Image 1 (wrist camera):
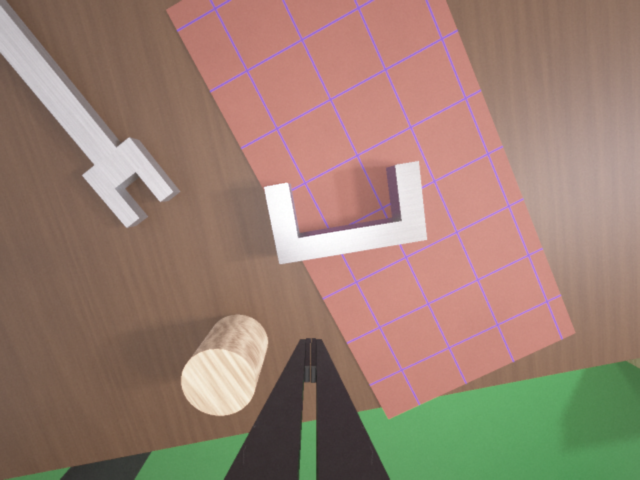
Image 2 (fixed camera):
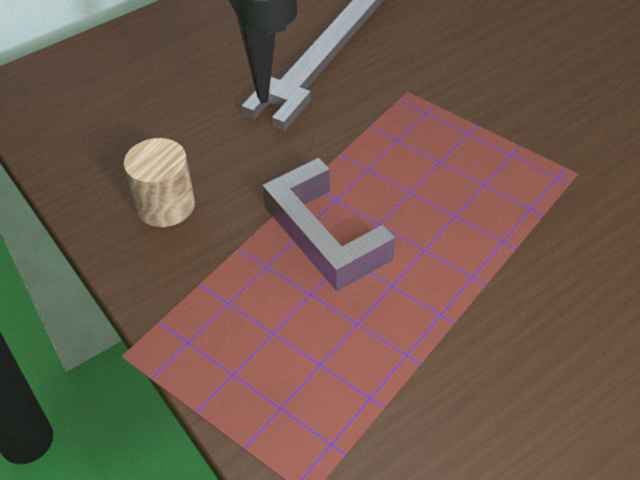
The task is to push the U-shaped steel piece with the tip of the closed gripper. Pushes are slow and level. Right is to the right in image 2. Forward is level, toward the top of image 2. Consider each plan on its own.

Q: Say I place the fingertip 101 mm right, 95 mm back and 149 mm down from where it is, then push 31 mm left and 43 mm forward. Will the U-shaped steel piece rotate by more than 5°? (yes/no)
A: no

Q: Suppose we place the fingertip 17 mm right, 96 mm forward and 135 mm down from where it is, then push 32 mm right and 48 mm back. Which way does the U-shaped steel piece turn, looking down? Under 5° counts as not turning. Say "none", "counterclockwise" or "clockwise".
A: clockwise

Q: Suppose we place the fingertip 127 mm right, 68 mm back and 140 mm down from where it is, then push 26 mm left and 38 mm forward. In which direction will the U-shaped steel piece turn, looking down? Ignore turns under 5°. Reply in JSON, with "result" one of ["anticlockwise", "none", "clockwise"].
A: {"result": "anticlockwise"}

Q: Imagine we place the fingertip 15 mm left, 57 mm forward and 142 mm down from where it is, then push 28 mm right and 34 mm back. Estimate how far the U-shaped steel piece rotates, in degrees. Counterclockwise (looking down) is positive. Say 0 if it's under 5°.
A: 0

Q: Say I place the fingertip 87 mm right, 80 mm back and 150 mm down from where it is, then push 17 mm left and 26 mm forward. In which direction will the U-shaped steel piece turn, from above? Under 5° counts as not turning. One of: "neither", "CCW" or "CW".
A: neither

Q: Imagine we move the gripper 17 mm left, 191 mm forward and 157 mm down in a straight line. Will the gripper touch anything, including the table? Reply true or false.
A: true

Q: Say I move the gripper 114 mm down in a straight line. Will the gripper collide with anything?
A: No.

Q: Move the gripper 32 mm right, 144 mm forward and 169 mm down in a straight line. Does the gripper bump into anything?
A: Yes.
